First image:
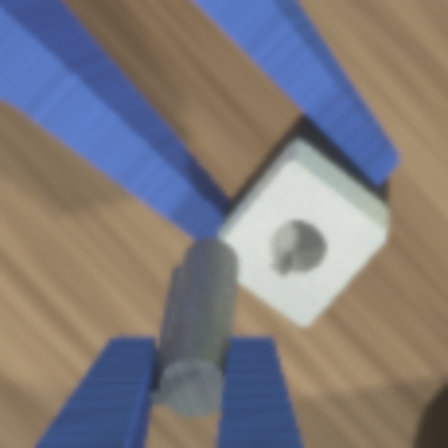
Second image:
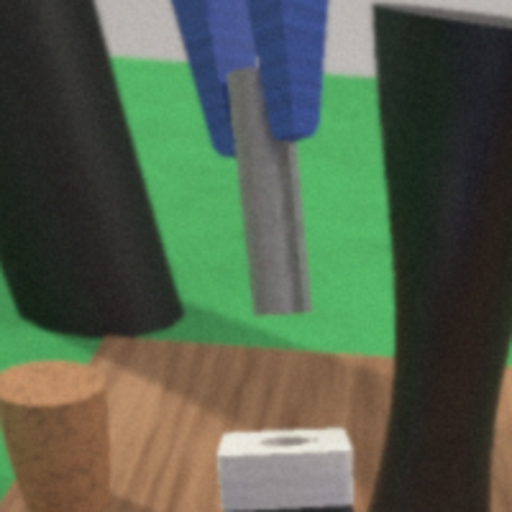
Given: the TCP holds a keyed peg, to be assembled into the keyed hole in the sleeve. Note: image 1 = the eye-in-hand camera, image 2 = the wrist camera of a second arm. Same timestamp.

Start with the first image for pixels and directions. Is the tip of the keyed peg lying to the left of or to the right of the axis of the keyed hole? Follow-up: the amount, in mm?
Left, 11.9 mm

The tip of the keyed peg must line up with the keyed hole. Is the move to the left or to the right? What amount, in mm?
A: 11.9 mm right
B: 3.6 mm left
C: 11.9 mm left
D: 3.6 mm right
A

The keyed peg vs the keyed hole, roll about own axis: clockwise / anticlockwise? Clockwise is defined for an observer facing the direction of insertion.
Clockwise

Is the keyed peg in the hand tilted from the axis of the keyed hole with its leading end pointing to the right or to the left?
Left

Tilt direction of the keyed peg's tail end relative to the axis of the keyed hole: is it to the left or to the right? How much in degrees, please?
Right, 5 degrees

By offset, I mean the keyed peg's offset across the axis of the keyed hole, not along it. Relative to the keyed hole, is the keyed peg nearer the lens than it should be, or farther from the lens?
Nearer
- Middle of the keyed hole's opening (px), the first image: (298, 246)
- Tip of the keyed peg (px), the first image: (210, 263)
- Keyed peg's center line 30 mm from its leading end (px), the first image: (195, 373)
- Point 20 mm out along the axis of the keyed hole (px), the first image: (286, 304)
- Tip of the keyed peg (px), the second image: (279, 314)
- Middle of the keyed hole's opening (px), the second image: (284, 441)
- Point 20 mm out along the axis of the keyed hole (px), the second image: (277, 325)
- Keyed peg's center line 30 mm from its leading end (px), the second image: (257, 102)
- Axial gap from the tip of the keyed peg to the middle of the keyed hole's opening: 22.6 mm
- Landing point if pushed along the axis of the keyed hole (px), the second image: (288, 456)
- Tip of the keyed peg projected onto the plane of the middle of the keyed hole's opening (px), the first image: (231, 201)

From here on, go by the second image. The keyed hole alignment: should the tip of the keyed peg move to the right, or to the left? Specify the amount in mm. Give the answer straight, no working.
Left, 0.5 mm
